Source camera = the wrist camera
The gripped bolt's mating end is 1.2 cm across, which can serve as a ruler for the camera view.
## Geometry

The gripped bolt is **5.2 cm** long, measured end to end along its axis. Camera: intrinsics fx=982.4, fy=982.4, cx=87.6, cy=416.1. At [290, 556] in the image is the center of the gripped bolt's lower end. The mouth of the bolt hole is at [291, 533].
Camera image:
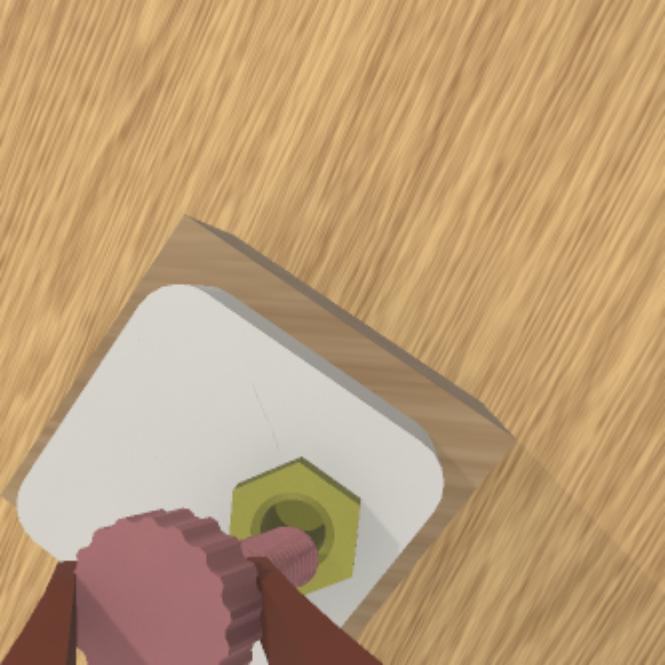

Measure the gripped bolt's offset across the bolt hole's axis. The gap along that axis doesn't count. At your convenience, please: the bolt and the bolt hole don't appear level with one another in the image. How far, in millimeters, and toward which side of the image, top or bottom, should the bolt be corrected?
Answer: Toward the top, 4 mm
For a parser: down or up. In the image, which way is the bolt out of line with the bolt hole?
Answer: down
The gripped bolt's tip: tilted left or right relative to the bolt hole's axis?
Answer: right
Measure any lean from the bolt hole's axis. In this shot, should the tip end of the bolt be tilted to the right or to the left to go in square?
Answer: It should be tilted to the left.
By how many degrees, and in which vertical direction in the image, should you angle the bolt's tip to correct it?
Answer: 3° up
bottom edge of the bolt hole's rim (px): [291, 564]
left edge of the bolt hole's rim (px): [259, 530]
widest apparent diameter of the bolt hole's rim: 66 px
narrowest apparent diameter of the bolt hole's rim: 62 px
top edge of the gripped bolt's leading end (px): [292, 526]
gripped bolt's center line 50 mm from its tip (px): [152, 610]
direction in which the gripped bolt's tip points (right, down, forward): [0.58, -0.05, 0.81]
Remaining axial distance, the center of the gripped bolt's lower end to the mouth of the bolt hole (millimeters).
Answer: Unclear from nearly end-on: probably 0 to 6 mm. A side view would help.
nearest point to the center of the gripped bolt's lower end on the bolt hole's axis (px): [290, 536]
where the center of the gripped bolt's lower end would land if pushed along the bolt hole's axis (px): [292, 552]
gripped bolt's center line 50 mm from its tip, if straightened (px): [259, 644]
